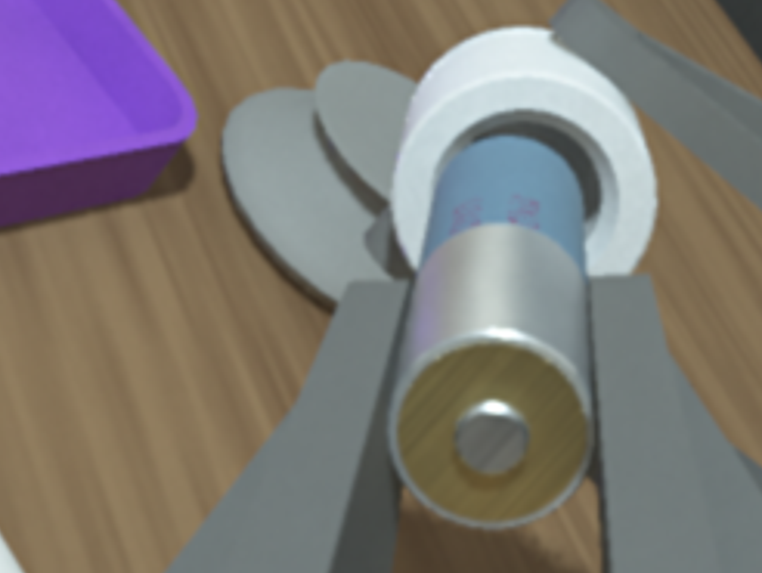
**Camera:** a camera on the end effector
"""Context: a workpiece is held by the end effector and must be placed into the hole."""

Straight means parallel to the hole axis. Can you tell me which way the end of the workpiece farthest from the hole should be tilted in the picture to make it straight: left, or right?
Right
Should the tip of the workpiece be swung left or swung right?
It should be swung left.
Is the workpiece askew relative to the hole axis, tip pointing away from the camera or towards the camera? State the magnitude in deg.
1.3° towards
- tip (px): [507, 208]
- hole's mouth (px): [524, 201]
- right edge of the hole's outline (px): [602, 198]
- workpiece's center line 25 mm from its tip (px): [501, 302]
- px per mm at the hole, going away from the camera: 10.3
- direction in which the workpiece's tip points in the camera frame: [0.01, -0.18, 0.98]
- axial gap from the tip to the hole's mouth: 0.4 mm
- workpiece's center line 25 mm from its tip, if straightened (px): [509, 295]
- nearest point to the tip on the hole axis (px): [524, 203]
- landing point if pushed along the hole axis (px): [507, 207]
